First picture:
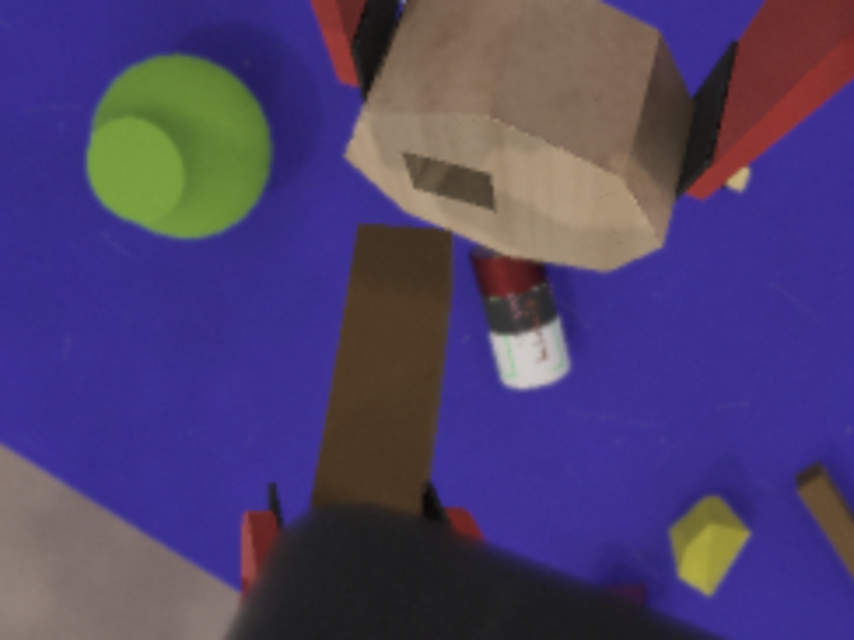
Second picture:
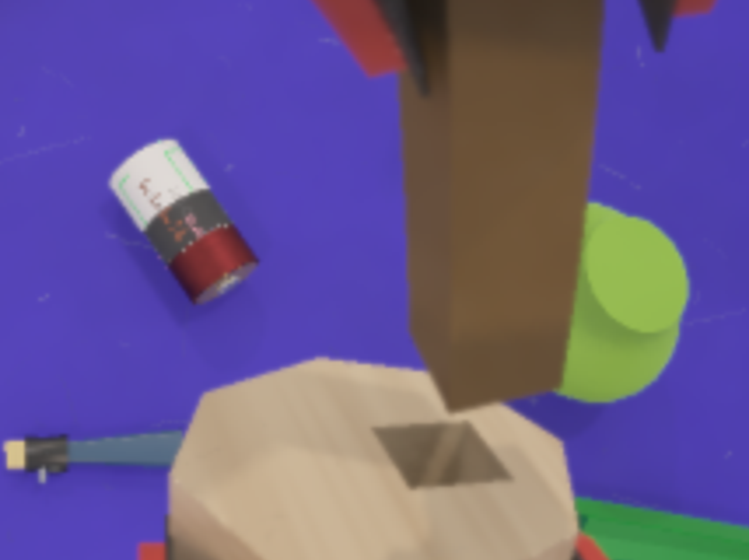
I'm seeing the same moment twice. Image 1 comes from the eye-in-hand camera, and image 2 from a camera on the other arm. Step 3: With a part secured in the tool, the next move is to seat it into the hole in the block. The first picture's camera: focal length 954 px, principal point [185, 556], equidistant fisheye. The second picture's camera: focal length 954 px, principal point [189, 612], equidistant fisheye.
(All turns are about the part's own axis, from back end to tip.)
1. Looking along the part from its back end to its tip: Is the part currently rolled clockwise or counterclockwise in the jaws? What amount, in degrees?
16° counterclockwise
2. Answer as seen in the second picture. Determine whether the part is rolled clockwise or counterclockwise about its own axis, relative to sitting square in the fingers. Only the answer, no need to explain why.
Counterclockwise
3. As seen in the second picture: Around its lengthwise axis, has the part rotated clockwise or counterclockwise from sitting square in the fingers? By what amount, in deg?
16° counterclockwise
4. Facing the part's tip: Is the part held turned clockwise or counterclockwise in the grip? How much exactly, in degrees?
16° clockwise
